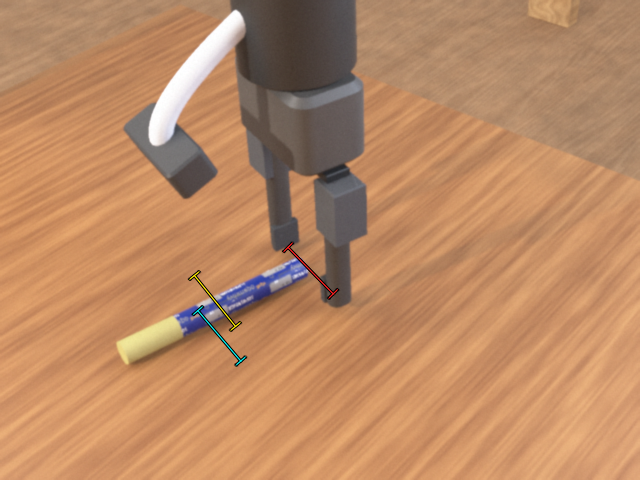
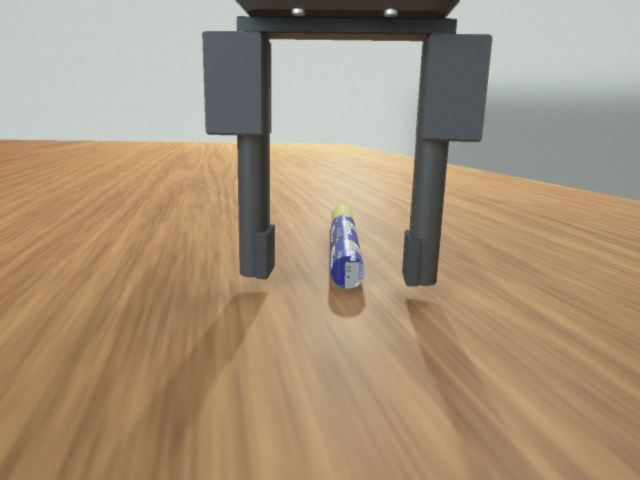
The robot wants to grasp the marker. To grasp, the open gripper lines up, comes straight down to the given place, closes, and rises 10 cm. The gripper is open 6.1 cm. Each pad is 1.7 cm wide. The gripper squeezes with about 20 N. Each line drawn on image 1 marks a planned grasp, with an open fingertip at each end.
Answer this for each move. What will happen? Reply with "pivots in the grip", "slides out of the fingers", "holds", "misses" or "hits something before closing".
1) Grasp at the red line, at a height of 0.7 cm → holds
